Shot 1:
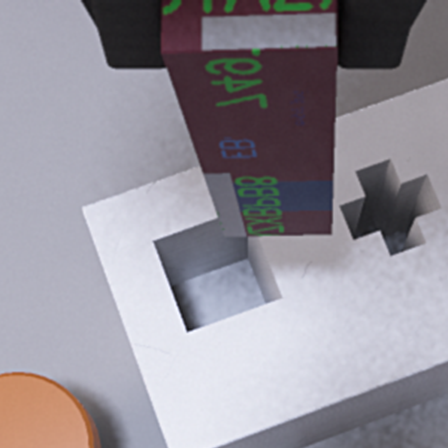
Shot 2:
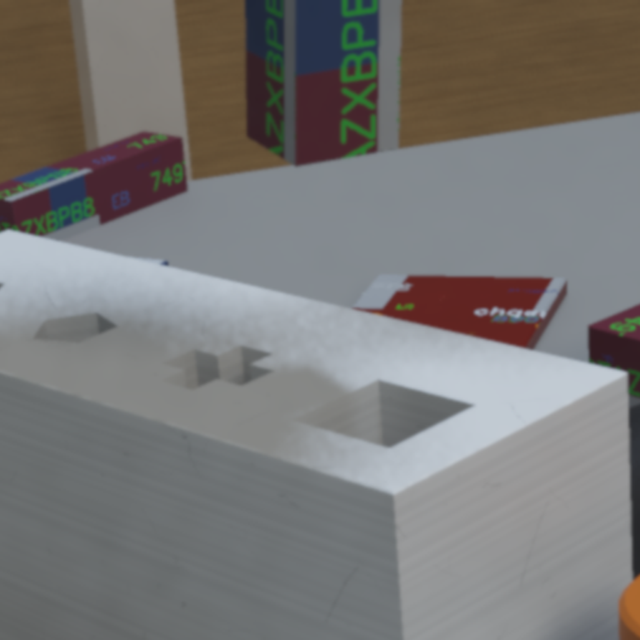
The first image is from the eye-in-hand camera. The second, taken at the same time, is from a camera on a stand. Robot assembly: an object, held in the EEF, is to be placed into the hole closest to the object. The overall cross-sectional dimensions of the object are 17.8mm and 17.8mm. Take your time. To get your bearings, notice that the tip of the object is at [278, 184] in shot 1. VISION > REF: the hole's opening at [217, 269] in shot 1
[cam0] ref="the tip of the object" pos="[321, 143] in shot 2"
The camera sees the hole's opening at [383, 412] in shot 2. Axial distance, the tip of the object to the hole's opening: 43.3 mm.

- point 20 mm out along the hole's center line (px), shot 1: [213, 239]
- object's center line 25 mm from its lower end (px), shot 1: [270, 131]
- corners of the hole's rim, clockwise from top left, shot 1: [152, 240], [247, 207], [283, 298], [186, 333]
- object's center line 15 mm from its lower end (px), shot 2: [321, 51]
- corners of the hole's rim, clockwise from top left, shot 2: [292, 420], [378, 379], [476, 405], [389, 448]
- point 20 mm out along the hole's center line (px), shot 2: [375, 297]
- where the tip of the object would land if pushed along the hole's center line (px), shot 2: [340, 394]
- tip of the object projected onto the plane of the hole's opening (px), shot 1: [273, 260]
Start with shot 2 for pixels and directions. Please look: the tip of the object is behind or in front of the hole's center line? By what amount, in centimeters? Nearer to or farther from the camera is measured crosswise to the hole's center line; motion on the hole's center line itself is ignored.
0.95 cm behind
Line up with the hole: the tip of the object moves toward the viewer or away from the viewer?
toward
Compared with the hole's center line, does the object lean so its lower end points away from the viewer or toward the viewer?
away
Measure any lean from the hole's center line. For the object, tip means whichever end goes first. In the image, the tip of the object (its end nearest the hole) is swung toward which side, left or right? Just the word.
left
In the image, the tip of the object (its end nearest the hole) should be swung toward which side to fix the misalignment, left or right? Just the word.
right
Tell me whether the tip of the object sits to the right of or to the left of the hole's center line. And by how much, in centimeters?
0.68 cm left
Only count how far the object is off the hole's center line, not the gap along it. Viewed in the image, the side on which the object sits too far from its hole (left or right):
Left
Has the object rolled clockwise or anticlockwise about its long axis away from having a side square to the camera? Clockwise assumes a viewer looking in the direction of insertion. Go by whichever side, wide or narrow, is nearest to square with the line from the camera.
anticlockwise
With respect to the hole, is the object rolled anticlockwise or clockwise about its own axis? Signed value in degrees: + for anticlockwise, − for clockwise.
-21
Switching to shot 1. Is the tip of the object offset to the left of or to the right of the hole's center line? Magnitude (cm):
1.15 cm right
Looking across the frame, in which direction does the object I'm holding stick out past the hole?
To the right.
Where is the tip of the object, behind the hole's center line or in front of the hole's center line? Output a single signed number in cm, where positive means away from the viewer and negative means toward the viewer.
0.17
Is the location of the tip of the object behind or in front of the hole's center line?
behind
